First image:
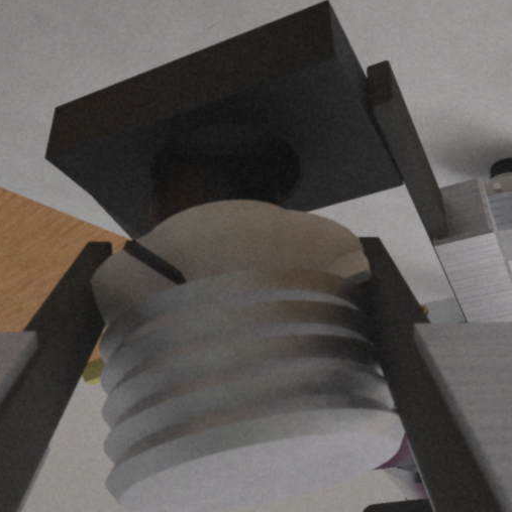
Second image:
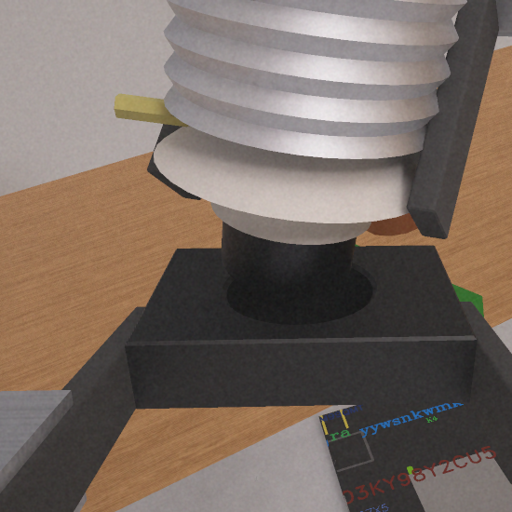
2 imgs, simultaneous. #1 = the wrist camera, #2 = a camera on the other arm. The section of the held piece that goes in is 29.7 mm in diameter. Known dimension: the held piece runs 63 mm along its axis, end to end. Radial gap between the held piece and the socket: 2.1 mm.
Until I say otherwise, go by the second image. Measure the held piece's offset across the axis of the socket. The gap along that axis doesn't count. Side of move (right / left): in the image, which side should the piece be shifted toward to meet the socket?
Right
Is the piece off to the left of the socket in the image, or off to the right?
It's off to the left.
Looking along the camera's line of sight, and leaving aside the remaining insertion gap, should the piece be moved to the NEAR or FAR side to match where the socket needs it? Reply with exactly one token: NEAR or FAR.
NEAR
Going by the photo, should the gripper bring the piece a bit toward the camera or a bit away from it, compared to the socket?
A bit toward the camera, 1.2 mm.
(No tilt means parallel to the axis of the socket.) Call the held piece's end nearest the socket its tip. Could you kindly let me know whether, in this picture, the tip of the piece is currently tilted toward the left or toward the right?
The tip is tilted toward the left.
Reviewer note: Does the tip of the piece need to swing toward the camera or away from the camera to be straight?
The tip needs to swing 5° toward the camera.
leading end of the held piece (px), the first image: [213, 193]
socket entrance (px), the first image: [227, 175]
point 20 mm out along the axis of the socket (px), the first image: [226, 248]
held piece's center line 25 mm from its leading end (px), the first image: [230, 289]
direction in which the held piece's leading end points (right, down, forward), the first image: [-0.18, -0.82, 0.54]
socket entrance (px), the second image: [300, 285]
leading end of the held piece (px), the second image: [286, 264]
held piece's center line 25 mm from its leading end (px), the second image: [297, 160]
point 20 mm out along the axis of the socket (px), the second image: [297, 203]
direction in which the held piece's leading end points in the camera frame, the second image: [-0.14, 0.86, 0.50]
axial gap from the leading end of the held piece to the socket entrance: 4.9 mm
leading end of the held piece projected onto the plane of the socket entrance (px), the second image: [287, 283]
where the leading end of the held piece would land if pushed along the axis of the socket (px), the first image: [213, 176]
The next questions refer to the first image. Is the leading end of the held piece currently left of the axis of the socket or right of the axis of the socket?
left
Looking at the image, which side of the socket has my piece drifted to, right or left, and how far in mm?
Left, 3.2 mm
